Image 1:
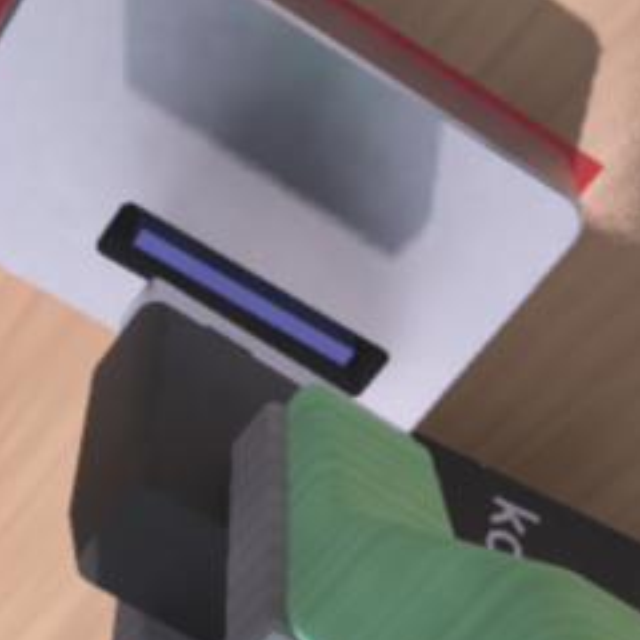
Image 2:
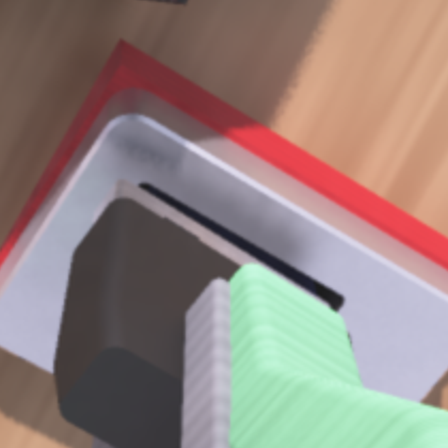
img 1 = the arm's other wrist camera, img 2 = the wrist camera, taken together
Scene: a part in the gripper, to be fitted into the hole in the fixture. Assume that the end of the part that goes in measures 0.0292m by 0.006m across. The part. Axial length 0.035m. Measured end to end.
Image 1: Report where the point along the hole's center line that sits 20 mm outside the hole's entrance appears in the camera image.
[235, 424]
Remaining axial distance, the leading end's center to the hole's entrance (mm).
7.5 mm
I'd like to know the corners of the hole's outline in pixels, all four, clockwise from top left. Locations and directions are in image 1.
[125, 197], [394, 355], [356, 401], [91, 249]
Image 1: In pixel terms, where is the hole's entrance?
[245, 303]
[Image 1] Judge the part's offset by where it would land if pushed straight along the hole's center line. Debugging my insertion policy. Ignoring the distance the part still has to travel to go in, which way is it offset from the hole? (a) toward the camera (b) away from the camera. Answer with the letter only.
b
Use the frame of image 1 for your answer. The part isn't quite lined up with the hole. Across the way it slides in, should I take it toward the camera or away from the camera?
toward
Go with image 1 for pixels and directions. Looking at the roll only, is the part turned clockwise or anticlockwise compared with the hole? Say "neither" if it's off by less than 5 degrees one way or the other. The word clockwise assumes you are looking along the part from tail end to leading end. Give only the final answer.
neither
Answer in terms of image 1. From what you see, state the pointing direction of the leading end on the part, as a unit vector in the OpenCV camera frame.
[0.00, -0.54, 0.84]
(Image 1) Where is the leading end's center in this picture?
[269, 380]
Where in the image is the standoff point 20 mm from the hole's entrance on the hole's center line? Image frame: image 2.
[241, 344]
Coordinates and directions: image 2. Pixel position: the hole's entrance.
[233, 260]
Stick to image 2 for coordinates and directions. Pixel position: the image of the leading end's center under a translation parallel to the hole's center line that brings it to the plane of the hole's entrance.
[212, 232]
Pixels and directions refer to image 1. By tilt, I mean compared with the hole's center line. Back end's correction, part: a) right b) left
b
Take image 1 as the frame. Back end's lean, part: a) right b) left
a
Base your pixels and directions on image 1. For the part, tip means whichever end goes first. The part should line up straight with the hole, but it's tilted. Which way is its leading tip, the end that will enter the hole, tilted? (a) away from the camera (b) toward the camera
a
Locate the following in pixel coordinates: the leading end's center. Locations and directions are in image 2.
[214, 261]
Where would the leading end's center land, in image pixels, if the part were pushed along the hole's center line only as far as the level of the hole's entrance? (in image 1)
[272, 337]
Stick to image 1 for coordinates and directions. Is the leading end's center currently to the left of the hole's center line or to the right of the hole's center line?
right
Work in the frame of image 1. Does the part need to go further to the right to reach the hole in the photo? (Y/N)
N
